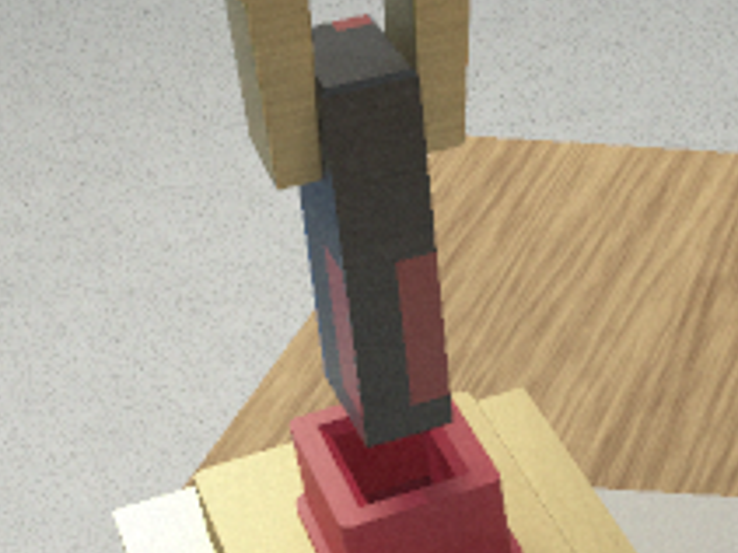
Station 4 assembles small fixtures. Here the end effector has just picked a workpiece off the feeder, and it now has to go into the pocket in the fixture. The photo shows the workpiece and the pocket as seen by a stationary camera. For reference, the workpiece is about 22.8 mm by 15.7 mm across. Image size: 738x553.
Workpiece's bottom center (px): [388, 403]
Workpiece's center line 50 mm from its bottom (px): [358, 152]
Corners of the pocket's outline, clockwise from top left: [329, 428], [415, 402], [456, 470], [366, 498]
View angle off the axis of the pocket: 55°
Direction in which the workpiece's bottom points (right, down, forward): [0.04, 0.80, 0.60]
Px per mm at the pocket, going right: 5.7
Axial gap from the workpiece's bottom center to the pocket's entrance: 10.2 mm
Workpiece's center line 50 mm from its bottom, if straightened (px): [341, 150]
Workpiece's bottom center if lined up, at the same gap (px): [383, 401]
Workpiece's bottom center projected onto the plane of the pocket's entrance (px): [397, 450]
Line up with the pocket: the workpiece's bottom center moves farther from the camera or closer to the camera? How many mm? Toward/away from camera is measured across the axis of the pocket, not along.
Farther, 0.9 mm
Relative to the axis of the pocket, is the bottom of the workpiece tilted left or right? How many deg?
Left, 3°
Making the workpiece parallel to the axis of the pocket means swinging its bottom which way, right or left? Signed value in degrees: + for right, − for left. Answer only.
3
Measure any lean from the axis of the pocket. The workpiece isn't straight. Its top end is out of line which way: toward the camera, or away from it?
toward
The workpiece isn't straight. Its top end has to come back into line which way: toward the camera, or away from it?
away
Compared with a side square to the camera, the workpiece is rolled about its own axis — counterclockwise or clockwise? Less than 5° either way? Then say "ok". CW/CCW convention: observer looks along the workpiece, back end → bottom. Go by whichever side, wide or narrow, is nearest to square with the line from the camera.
Counterclockwise
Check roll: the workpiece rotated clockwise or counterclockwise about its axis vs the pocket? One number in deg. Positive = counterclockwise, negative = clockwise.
2
